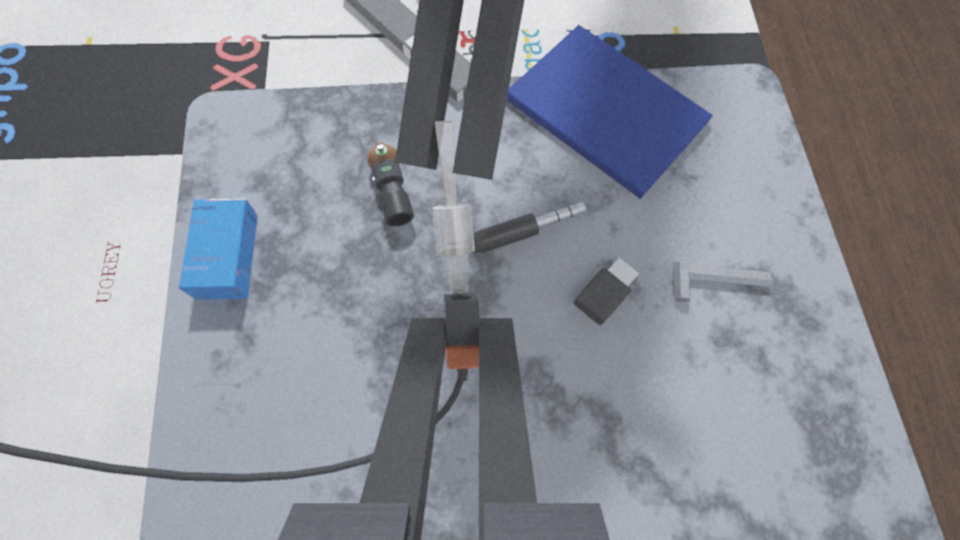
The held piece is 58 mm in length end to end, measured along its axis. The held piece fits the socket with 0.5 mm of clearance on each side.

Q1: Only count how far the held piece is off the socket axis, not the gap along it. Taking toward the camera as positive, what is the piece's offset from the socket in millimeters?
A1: -8 mm
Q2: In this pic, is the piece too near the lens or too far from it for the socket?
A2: Too far
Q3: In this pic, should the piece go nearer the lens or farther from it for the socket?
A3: Nearer
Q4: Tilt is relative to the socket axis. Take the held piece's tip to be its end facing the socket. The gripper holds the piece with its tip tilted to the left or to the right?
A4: The tip is tilted to the right.
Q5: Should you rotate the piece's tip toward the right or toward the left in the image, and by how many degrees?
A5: Toward the left, 3°
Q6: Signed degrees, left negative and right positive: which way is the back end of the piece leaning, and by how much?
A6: -3°
